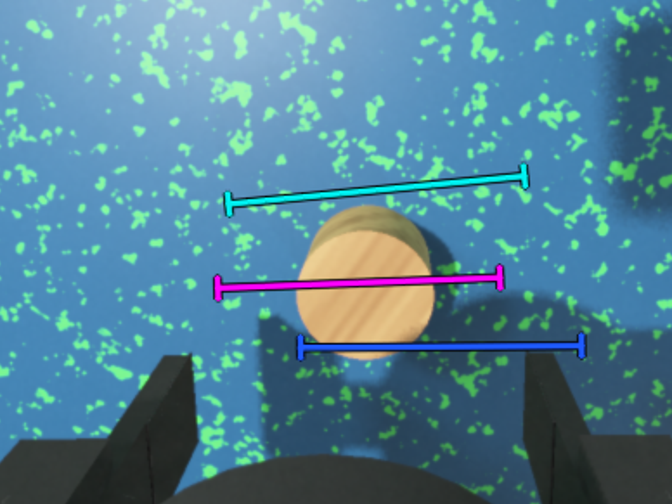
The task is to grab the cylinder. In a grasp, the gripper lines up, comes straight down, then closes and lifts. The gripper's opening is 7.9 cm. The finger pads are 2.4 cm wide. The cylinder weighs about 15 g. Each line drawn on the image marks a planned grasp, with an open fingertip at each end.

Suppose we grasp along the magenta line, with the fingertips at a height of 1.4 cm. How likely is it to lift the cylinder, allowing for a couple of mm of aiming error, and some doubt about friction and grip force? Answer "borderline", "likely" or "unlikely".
likely
